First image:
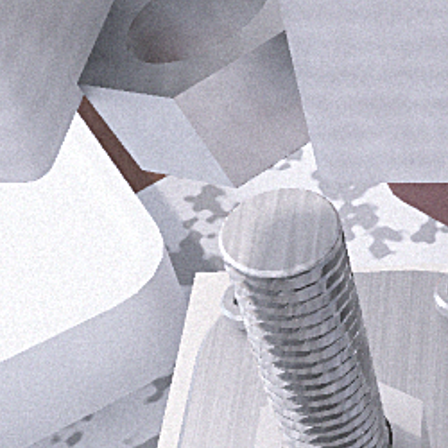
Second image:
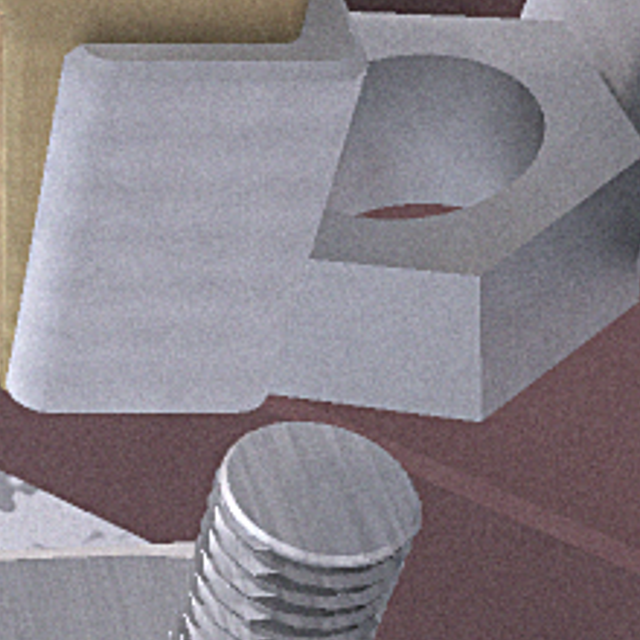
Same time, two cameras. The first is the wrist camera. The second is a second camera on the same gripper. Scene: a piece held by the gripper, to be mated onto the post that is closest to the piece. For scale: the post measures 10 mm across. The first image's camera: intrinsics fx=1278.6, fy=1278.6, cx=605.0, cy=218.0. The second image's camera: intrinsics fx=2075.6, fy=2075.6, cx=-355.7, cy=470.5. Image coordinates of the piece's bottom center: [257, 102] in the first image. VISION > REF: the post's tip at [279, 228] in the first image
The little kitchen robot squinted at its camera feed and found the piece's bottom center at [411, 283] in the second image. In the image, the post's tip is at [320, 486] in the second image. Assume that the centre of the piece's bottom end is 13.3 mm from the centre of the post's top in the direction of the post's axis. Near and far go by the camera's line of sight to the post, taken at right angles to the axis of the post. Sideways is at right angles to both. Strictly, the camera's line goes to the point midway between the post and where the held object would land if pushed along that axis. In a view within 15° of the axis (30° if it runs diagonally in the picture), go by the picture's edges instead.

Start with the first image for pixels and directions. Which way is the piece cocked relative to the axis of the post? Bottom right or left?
Right

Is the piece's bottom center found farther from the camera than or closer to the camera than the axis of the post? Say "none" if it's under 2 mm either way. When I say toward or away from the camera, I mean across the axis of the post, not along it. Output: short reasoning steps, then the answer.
The first image: bottom at [257, 102], post at [279, 228]
The second image: bottom at [411, 283], post at [320, 486]
Let g be the gap along the axis, d the offset away from the first image's camera, and s the offset to the right in the first image
s ≈ 0.8 mm
In the first image it looks 9.2 mm out along the axis: 0.71 g + 0.71 d = 9.2
In the second image it looks 0.8 mm across the axis (right is positive): -0.71 d + 0.7 s = 0.8
Solving: g = 13.3 mm, d = -0.3 mm
Answer: none

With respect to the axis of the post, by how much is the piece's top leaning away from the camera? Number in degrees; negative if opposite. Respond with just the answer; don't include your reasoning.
6

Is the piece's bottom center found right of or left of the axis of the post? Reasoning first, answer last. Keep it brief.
Bottom at [257, 102], post at [279, 228]
Gap along the axis ≈ 13.3 mm
Pushed straight on, it lands at [290, 228]
Its miss has a component of 10.4 px right
Scale that way ≈ 12.91 px/mm
Offset = 10.4 / 12.91 = 0.8 mm
Answer: Right
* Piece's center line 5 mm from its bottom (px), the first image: [223, 50]
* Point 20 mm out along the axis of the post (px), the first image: [225, 28]
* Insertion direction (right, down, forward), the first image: [0.00, 0.69, 0.72]
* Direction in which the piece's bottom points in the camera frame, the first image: [0.28, 0.67, 0.69]
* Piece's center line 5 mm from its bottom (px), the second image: [408, 197]
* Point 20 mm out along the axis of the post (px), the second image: [432, 162]
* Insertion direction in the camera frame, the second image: [0.00, 0.69, 0.72]
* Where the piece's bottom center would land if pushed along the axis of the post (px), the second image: [338, 487]

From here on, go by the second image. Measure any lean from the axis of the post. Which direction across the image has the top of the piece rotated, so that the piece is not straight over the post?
Left

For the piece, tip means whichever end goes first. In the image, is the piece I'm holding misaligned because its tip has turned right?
Yes
